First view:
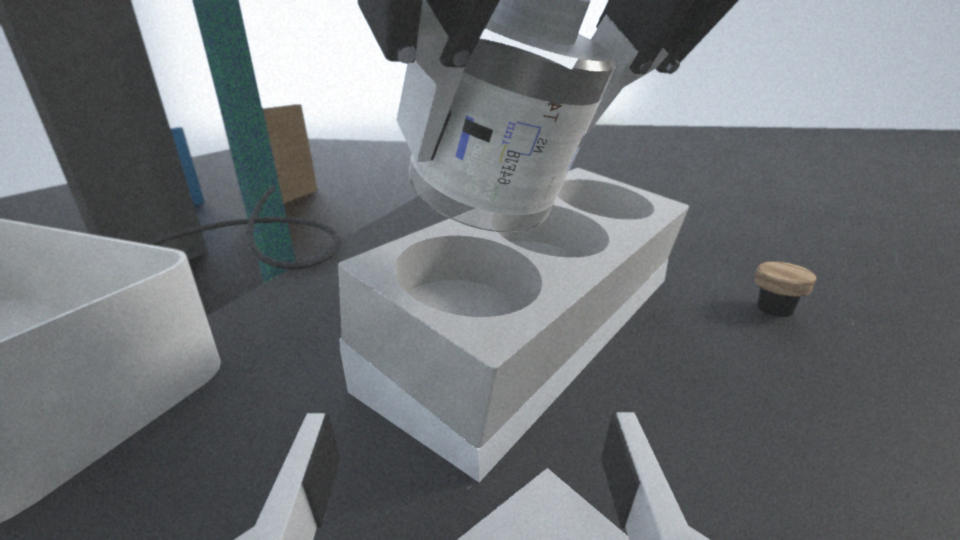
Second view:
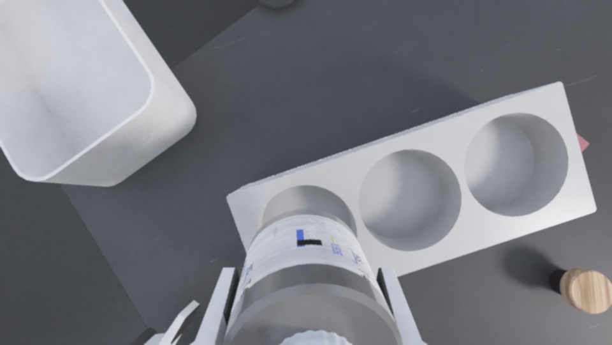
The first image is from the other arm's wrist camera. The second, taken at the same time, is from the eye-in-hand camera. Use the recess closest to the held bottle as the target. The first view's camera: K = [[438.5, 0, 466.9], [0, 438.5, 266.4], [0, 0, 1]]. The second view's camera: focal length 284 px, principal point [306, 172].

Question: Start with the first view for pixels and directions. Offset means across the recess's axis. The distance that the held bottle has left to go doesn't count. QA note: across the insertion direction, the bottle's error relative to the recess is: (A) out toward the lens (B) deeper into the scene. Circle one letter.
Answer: A

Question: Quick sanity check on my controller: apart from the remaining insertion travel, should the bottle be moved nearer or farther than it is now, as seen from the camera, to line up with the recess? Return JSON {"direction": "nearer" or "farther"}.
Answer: {"direction": "farther"}

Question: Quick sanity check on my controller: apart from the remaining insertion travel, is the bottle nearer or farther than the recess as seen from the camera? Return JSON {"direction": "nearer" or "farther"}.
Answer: {"direction": "nearer"}

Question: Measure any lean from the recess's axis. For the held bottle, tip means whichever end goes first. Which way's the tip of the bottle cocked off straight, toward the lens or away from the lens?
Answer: Away

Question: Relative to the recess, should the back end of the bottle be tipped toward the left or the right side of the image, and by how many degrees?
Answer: Toward the left side, 9 degrees
